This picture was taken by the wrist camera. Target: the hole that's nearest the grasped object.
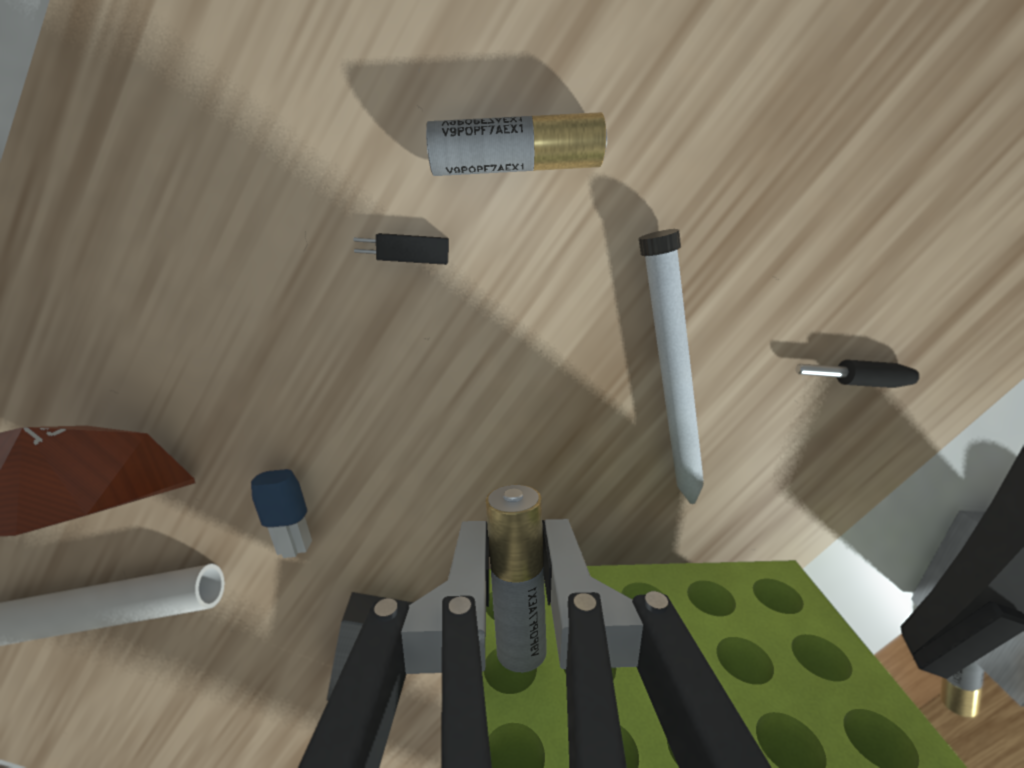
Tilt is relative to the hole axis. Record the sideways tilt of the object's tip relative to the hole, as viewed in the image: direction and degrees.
Right, 3°
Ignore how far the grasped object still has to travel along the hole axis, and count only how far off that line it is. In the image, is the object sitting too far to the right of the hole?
Yes
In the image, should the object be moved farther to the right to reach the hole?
No
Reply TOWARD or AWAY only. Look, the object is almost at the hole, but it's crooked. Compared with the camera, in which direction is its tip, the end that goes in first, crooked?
TOWARD
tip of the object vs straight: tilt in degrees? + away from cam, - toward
-5°
